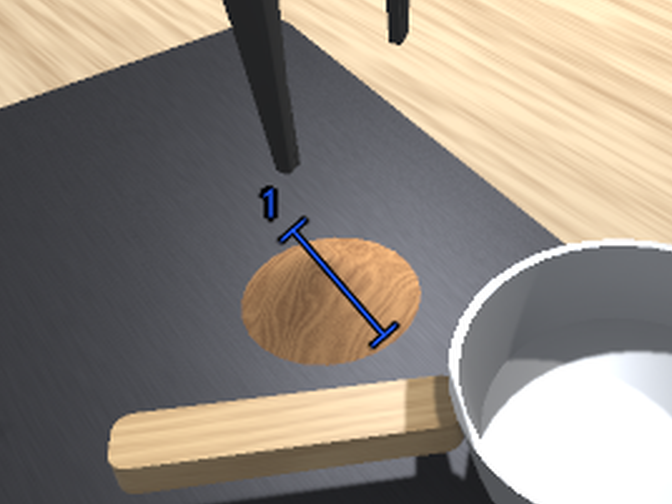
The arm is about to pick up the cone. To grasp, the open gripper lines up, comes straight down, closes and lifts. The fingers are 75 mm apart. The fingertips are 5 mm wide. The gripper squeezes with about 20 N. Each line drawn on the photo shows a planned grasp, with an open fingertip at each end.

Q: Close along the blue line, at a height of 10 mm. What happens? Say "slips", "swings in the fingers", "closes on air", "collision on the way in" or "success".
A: slips
